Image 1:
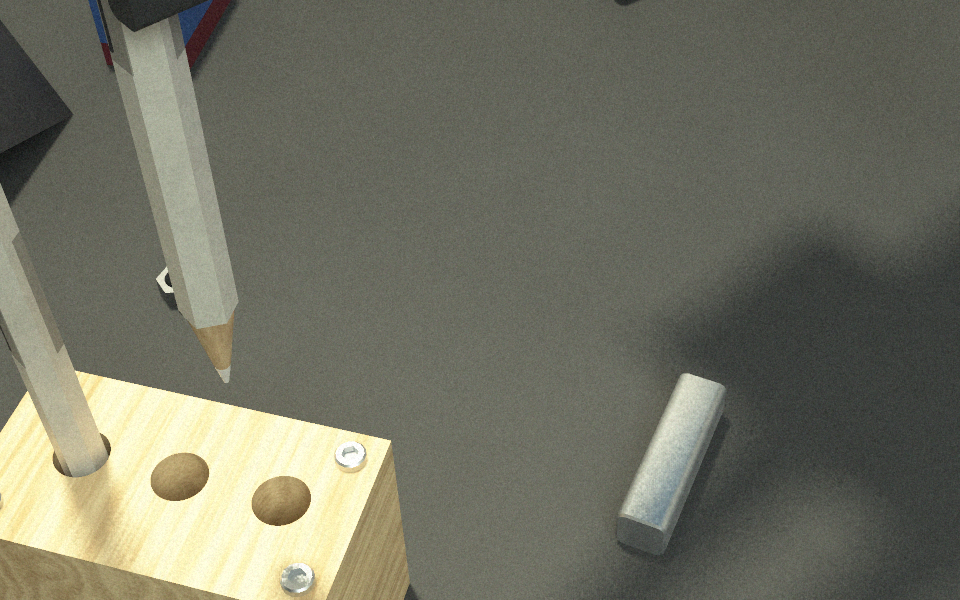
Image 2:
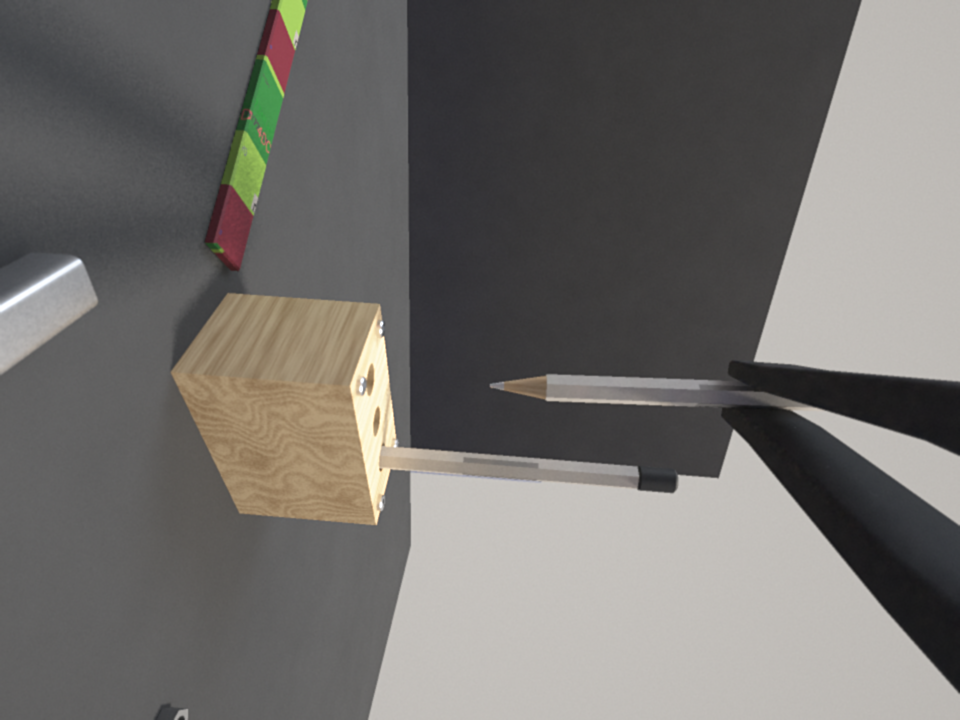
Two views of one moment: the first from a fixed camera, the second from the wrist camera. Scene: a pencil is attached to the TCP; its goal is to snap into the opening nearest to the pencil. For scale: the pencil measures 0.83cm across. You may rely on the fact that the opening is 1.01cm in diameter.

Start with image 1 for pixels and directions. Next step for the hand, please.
Tilt the pencil's back end 2° further from the camera, pivoting on its leading end. Shift the pencil 4 mm to the right and 2 mm further from the camera. Then slide it straight in.
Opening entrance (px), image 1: (281, 500)
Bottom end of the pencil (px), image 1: (226, 380)
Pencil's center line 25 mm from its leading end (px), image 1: (199, 268)
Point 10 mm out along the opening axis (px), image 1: (272, 466)
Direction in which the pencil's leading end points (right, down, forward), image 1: [0.00, 0.65, 0.76]
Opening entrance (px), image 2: (370, 379)
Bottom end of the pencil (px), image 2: (490, 385)
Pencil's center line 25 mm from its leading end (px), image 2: (572, 388)
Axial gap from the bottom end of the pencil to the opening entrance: 36 mm
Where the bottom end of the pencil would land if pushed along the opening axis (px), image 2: (373, 376)
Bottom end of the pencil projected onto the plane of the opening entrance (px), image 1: (262, 514)
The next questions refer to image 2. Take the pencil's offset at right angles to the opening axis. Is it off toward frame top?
Yes
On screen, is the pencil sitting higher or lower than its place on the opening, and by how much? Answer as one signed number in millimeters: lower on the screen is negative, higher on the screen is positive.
+1 mm
